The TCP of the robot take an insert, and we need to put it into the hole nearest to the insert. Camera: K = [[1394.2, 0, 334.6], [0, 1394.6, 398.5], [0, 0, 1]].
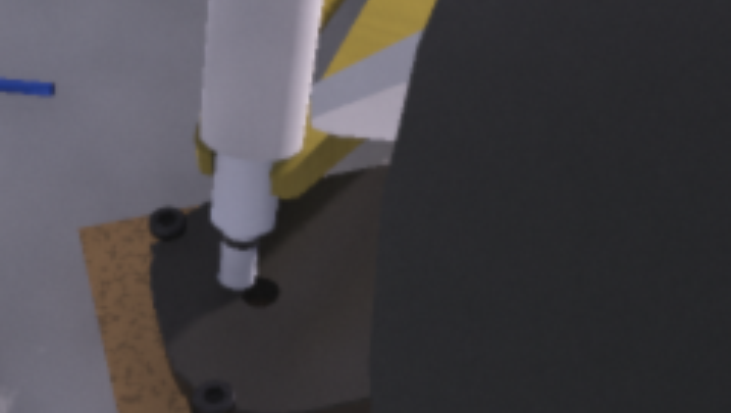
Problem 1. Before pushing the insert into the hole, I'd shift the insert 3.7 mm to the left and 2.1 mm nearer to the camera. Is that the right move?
No. That move goes the wrong way. Tilt the insert's top 9° to the left and 17° nearer to the camera, pivoting on its tip. Shift the insert 3.7 mm to the right and 2.1 mm nearer to the camera. Then guide it straight in.

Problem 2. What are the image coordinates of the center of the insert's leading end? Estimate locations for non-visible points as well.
[236, 280]

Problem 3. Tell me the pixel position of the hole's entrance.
[259, 292]

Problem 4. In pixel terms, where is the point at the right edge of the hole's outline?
[279, 290]

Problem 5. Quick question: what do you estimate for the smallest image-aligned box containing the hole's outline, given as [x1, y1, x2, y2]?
[239, 277, 279, 307]

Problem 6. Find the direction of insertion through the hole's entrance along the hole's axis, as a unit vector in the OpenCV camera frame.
[0.00, 0.60, 0.80]

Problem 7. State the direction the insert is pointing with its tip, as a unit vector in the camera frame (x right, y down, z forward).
[-0.13, 0.80, 0.58]

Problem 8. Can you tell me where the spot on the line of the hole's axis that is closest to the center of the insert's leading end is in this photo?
[259, 288]

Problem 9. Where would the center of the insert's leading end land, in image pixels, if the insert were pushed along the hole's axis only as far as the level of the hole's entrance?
[236, 284]

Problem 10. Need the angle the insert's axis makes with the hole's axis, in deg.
19
